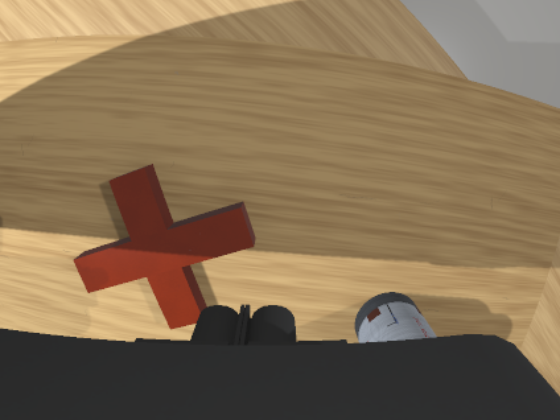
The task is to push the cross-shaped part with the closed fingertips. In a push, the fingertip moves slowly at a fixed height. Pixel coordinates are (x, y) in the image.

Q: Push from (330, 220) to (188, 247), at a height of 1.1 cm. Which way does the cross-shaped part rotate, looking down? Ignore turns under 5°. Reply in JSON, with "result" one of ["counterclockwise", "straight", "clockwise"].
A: {"result": "straight"}
